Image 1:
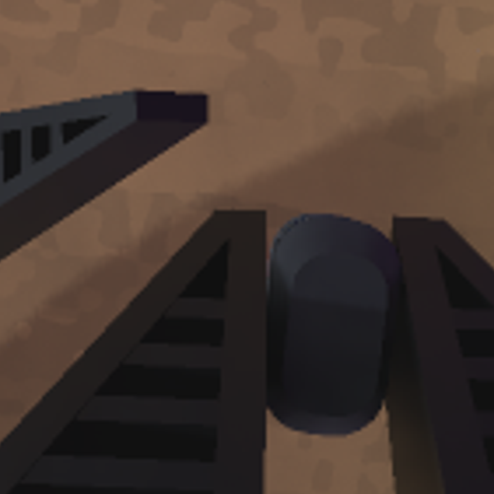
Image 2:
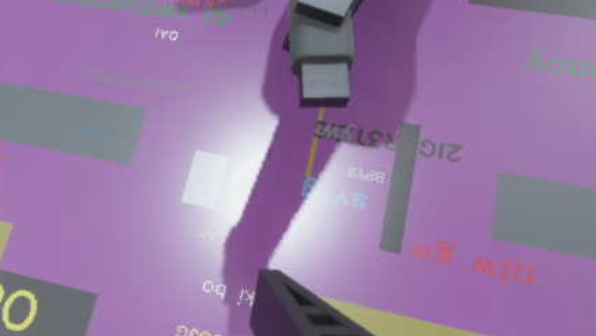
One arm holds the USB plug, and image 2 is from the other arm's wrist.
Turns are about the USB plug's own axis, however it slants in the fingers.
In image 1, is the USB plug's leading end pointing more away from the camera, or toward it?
Away
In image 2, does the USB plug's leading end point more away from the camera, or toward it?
Toward
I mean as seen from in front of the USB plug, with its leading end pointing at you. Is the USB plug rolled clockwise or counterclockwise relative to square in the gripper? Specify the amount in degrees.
Counterclockwise, 4°
